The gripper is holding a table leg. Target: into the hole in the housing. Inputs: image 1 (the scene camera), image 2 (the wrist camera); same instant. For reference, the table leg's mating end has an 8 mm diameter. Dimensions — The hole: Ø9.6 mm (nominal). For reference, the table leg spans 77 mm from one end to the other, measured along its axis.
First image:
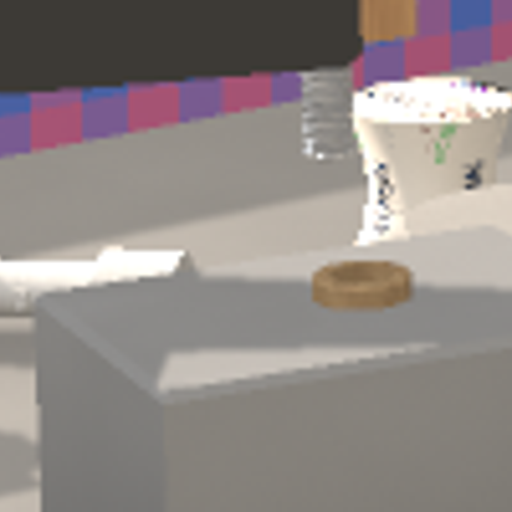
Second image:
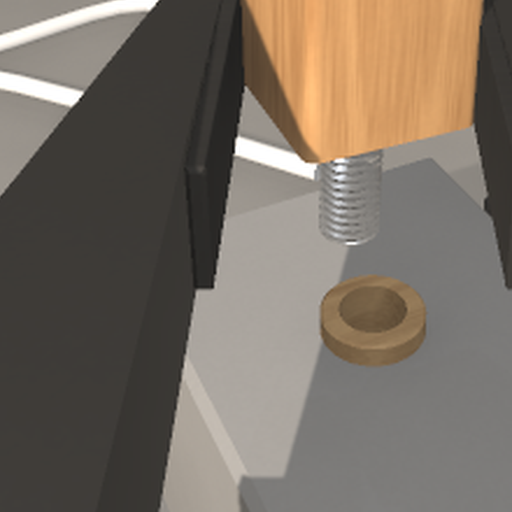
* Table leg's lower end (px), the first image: (329, 153)
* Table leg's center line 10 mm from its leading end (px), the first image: (327, 89)
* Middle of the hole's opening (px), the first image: (361, 273)
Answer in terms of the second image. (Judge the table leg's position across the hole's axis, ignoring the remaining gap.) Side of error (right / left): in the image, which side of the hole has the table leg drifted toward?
Left
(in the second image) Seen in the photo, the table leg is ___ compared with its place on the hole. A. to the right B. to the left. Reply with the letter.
B
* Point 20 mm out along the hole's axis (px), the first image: (357, 144)
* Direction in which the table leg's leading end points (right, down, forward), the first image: [0.02, 0.97, 0.23]
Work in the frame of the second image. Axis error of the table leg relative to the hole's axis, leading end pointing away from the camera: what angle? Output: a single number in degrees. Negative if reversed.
0
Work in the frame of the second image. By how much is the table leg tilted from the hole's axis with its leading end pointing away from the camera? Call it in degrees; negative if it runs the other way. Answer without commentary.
0
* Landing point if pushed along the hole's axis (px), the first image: (332, 267)
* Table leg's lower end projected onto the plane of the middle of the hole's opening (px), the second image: (349, 331)
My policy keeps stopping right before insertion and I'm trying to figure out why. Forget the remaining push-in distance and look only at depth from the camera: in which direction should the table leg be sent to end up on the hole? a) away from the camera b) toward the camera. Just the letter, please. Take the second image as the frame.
a
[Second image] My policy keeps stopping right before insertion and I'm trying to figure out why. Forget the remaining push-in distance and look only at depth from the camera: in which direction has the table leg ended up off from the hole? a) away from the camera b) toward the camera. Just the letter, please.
b
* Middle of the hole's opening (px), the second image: (372, 308)
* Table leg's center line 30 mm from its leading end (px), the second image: (356, 21)
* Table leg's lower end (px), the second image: (348, 227)
